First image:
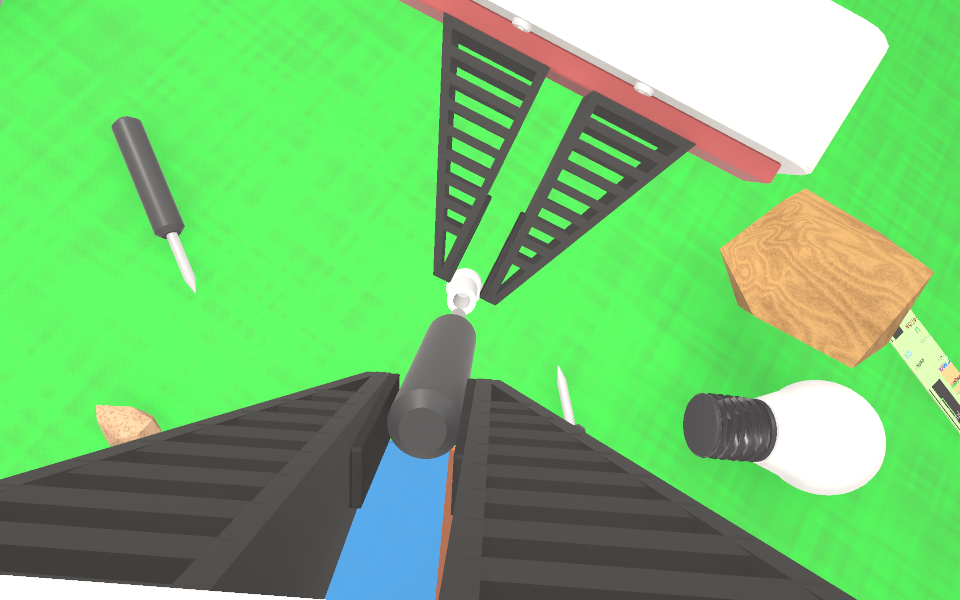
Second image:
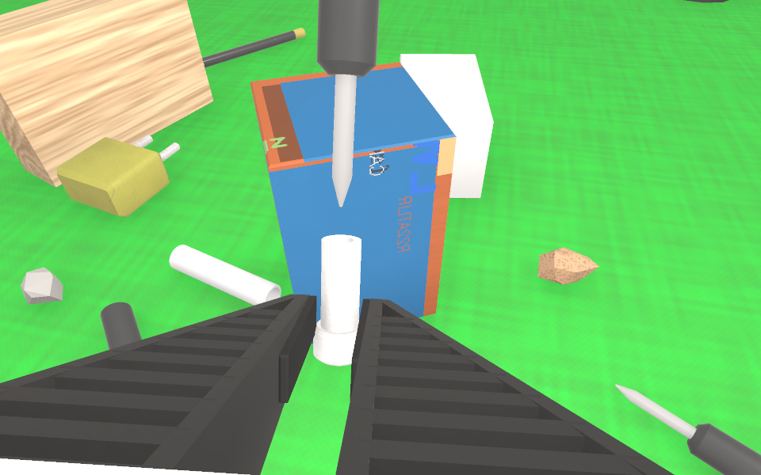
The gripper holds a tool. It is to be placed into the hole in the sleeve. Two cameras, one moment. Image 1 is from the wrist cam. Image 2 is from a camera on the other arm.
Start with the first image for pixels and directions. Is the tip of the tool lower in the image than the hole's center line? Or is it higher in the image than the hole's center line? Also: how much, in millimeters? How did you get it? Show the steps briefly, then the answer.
Tip at [460, 310], hole at [461, 300]
Gap along the axis ≈ 6.4 mm
Pushed straight in, it lands at [461, 305]
Its miss has a component of 4.5 px down in the image
Scale that way ≈ 3.63 px/mm
Offset = 4.5 / 3.63 = 1.2 mm
=> 1.2 mm lower
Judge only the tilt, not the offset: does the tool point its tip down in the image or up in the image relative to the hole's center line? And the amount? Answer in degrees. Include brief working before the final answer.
Tip at [460, 310]
50 mm back along its center line: [440, 374]
If it were straight, that would be at [447, 368]
The difference has a component of 5.7 px down in the image
At about 5.34 px/mm, that's 5.7 / 5.34 = 1.1 mm
Its tail end leans asin(1.1 / 50) = 1° that way, so its tip points up in the image
=> 1° up
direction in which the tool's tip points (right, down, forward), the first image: [0.04, -0.21, 0.98]
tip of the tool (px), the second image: [340, 206]
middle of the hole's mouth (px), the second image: [341, 239]
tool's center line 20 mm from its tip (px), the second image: [345, 100]
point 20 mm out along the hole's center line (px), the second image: [343, 136]
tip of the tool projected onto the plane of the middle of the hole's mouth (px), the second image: [340, 238]
